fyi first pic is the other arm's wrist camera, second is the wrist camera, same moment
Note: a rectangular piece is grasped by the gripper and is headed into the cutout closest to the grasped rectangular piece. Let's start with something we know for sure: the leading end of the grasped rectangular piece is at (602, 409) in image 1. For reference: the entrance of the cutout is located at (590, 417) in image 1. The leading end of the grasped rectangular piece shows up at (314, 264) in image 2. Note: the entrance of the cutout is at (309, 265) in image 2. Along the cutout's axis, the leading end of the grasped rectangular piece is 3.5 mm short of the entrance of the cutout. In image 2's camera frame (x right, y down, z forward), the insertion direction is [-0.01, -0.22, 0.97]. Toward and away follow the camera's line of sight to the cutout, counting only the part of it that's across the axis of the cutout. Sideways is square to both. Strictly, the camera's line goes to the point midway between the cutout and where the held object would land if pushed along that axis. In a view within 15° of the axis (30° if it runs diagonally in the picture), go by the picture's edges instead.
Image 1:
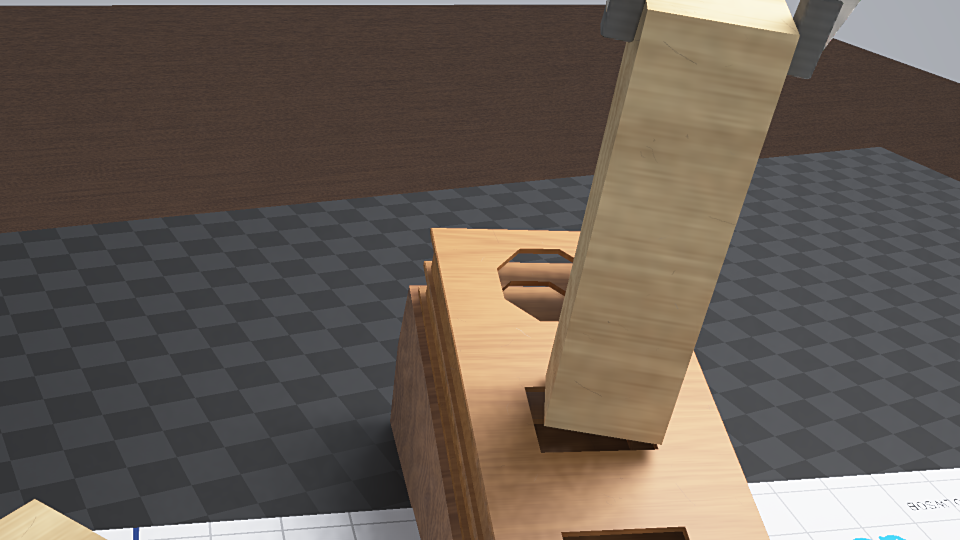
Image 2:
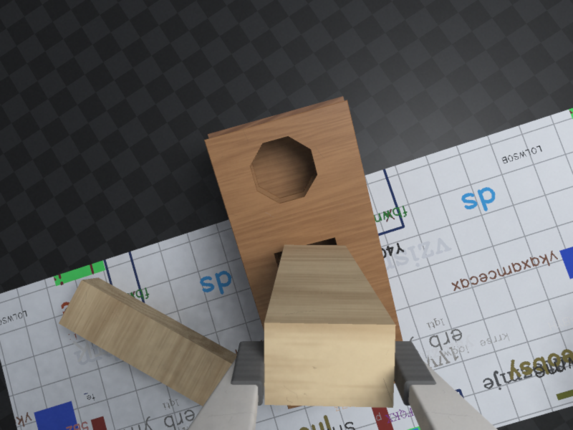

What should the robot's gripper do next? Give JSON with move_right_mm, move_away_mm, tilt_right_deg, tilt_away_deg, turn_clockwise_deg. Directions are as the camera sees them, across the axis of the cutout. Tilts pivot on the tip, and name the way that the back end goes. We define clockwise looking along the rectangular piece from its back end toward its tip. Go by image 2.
{"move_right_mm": -2.9, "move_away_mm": 0.8, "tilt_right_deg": 1, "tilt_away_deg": 8, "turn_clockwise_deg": -15}
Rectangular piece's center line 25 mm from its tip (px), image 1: (620, 345)
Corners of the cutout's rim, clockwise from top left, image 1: (524, 386), (636, 385), (658, 449), (540, 452)
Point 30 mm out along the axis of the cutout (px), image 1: (616, 351)
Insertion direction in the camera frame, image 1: [-0.18, 0.72, 0.67]
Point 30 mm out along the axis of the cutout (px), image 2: (313, 284)
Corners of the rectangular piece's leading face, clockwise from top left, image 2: (284, 244), (345, 245), (344, 284), (284, 284)
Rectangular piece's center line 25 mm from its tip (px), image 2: (316, 275)
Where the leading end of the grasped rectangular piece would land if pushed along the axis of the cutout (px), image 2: (314, 262)
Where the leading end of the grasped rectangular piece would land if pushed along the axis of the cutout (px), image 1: (599, 416)
